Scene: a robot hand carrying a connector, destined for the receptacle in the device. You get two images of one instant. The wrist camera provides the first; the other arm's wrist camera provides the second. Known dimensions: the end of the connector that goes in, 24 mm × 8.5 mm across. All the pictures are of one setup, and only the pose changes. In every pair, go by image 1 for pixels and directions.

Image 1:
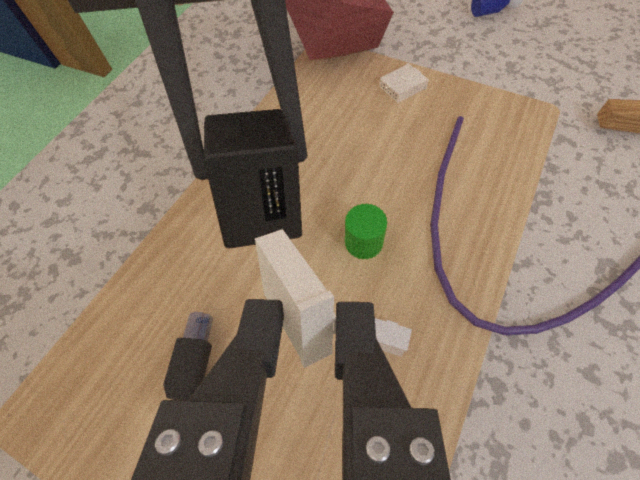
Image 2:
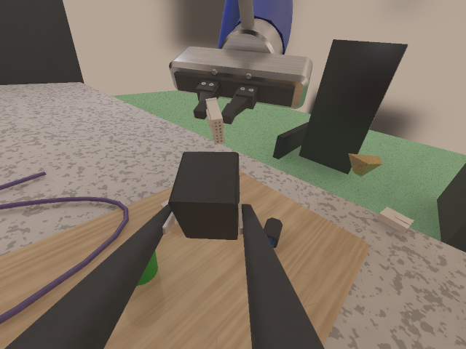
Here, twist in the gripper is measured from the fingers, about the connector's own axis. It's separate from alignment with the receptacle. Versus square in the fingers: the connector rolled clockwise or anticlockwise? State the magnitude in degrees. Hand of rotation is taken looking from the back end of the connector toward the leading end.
1° clockwise

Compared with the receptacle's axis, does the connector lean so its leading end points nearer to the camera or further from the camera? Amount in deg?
2° nearer

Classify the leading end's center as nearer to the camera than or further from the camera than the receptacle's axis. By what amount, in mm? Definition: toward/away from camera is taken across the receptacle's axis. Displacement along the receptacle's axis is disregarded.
2 mm nearer

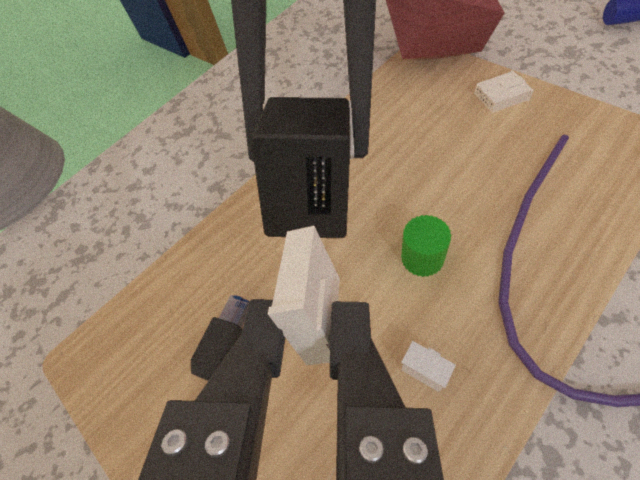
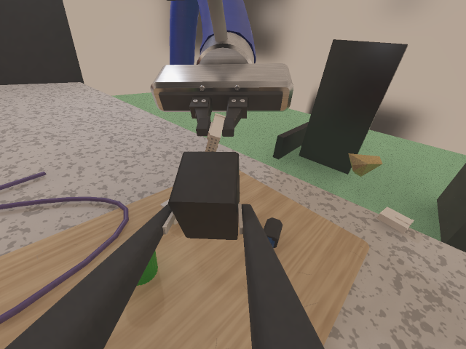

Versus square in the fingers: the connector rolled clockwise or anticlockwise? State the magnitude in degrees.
19° anticlockwise

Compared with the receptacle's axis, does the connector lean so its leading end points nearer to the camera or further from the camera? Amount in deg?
4° nearer

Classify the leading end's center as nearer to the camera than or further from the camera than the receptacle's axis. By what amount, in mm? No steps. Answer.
6 mm further

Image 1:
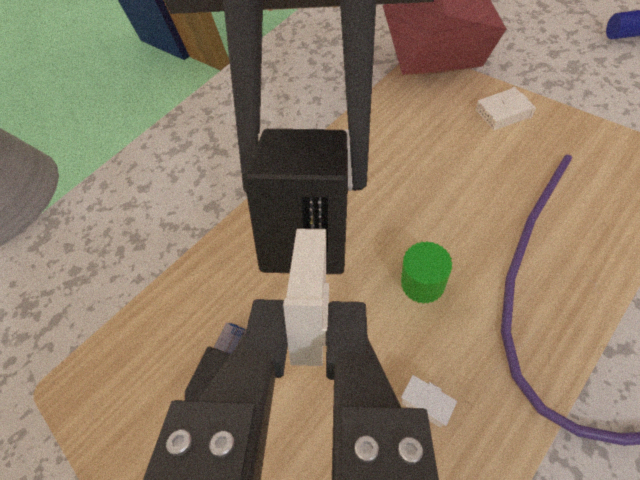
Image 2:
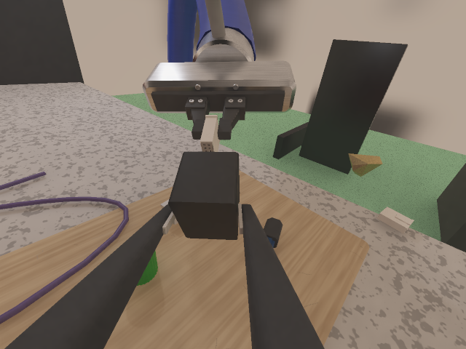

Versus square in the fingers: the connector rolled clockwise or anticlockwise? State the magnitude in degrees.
0°

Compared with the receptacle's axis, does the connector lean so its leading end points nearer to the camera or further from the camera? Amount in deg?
0°

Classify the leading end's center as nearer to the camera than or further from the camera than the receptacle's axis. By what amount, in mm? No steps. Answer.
0 mm

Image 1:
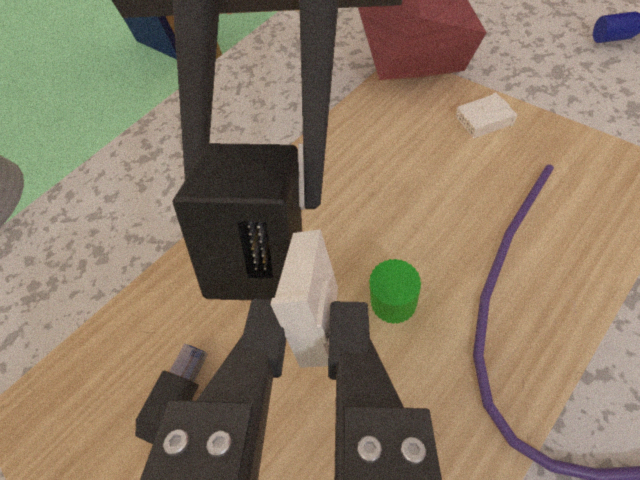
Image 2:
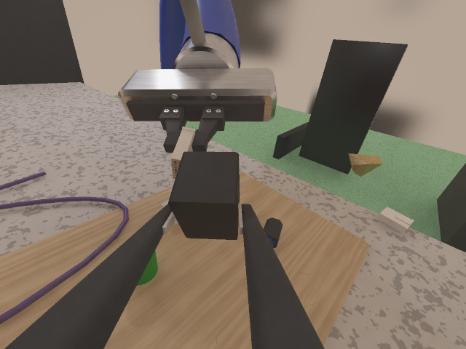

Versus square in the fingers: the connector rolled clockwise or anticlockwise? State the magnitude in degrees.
14° anticlockwise

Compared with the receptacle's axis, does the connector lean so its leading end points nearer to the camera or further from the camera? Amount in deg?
2° further
